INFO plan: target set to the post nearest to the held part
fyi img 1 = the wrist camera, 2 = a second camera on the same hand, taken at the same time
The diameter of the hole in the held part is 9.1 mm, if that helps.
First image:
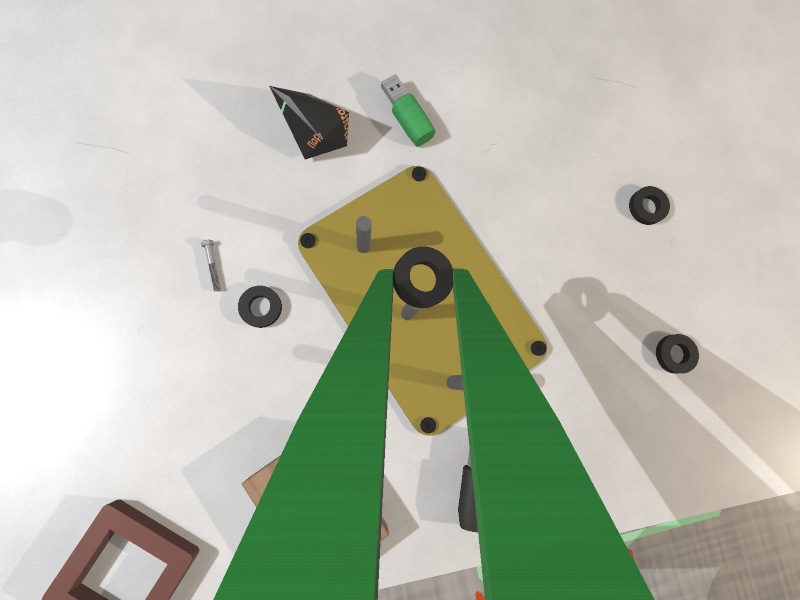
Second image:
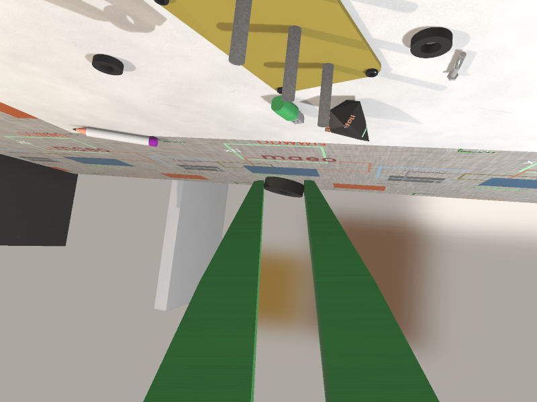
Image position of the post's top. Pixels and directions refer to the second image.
(287, 99)
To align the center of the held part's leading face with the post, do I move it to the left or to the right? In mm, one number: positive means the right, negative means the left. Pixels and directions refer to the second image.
-3
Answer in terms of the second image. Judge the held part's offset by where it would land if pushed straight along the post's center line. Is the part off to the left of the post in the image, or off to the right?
It's off to the right.
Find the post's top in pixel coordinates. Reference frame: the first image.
(416, 301)
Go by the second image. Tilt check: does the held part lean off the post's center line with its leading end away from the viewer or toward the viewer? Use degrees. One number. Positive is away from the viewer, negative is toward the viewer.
0
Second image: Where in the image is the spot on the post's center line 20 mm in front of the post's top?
(283, 141)
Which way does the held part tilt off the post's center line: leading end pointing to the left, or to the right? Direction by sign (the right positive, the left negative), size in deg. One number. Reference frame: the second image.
+7
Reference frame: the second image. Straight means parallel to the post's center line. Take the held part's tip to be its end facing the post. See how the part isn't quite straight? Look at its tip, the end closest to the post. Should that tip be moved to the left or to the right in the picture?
Left
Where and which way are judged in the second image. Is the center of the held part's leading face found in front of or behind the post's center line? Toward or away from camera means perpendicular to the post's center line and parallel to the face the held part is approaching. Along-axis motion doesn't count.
behind
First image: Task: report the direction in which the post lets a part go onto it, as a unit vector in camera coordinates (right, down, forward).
[-0.09, 0.16, 0.98]
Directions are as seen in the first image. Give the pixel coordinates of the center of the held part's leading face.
(421, 279)
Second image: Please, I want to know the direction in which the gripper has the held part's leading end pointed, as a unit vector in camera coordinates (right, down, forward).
[0.23, -0.97, 0.11]
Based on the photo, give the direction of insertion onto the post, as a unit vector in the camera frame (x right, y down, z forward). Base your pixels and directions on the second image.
[0.10, -0.99, 0.12]
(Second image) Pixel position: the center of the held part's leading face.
(285, 181)
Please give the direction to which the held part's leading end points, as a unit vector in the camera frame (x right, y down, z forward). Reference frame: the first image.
[-0.21, 0.16, 0.96]
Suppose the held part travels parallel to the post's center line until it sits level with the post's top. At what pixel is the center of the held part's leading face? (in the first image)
(409, 298)
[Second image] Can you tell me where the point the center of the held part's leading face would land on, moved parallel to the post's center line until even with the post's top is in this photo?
(293, 100)
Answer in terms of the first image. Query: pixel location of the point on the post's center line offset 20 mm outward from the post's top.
(422, 292)
